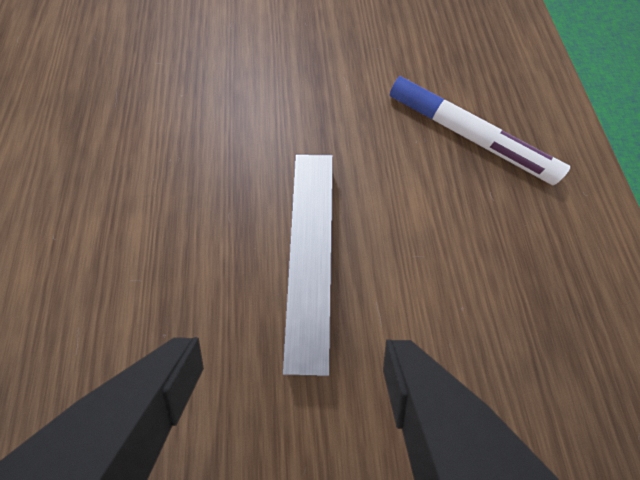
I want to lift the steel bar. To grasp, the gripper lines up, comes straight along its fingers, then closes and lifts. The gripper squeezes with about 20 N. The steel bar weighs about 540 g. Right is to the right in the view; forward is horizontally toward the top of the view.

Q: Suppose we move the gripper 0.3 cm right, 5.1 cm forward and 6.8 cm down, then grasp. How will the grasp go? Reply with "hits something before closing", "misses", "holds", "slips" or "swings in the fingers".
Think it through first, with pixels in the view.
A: Open fingertips: (257, 262) and (362, 263)
Their height above the table: 1.9 cm
Way in: clear.
The fingers overlap it by 0.7 cm from their tips.
Width at the pads: 2.5 cm
Once gripped, the pads press on it head-on.
Weight: about 540 g
Center of mass: (310, 256)
The pads can hold that.
Answer: holds

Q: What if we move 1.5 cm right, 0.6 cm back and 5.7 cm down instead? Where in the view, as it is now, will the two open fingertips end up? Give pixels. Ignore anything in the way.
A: (268, 361) and (392, 363)

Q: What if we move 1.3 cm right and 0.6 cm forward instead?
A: (240, 336) and (419, 338)
